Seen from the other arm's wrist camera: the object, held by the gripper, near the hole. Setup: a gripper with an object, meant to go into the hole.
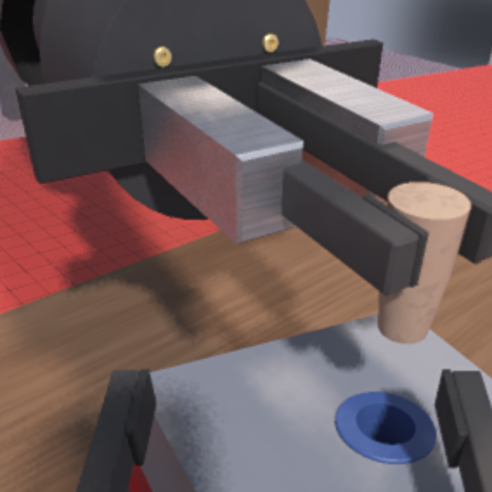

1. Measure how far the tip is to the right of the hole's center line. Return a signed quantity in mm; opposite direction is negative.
-1
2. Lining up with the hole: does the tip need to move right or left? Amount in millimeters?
1 mm right
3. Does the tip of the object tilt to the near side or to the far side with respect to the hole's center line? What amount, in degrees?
5° to the far side
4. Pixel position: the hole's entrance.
(385, 423)
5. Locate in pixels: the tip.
(402, 328)
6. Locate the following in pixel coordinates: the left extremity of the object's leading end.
(378, 323)
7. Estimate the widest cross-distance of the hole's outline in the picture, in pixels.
61
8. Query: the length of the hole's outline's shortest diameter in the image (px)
39
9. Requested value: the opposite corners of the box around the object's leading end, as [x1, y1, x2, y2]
[377, 313, 427, 344]
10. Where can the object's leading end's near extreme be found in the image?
(399, 343)
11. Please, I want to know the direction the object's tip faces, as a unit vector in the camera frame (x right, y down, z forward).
[-0.02, 0.79, 0.62]
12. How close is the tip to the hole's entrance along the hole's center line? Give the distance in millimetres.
29 mm
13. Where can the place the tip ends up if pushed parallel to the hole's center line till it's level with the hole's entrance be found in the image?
(380, 422)
